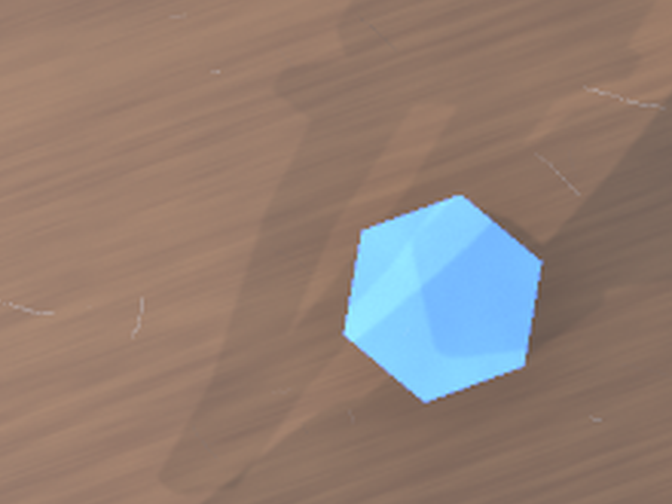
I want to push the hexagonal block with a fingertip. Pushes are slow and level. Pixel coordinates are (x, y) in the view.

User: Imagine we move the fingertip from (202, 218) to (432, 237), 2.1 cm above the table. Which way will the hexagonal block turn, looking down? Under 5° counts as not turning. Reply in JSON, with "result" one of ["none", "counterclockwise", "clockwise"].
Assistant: {"result": "clockwise"}

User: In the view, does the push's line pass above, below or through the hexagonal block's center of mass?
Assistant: Above it

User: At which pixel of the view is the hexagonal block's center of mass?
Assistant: (441, 298)
